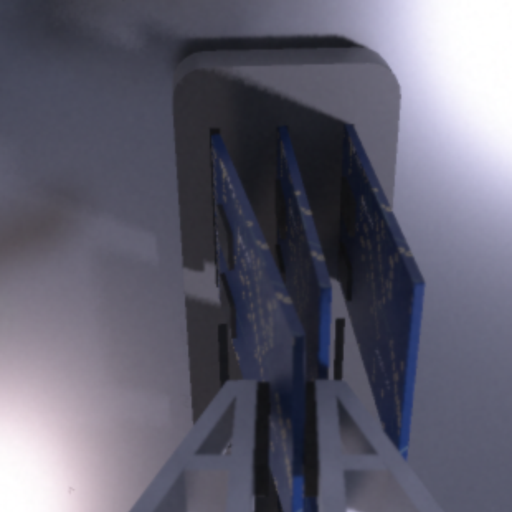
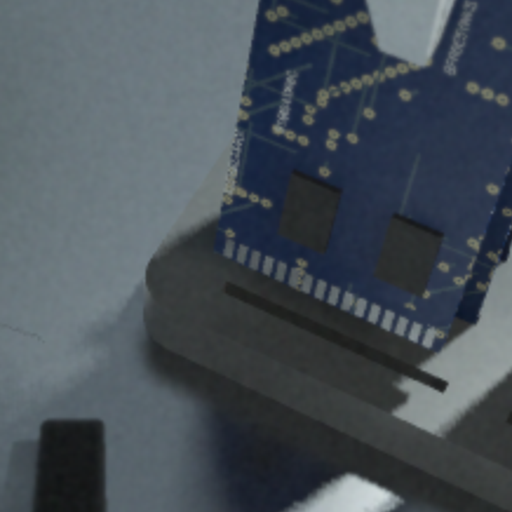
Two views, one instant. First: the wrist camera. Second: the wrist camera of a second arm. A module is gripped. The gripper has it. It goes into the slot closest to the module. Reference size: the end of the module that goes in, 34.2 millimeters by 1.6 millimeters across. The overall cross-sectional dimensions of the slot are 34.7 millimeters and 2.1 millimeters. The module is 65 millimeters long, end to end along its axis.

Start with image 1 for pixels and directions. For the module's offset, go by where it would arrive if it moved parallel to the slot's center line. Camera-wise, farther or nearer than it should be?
Nearer

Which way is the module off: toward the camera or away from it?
Toward the camera, 2 mm.

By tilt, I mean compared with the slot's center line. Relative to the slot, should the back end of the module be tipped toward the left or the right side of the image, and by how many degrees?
Toward the left side, 7 degrees
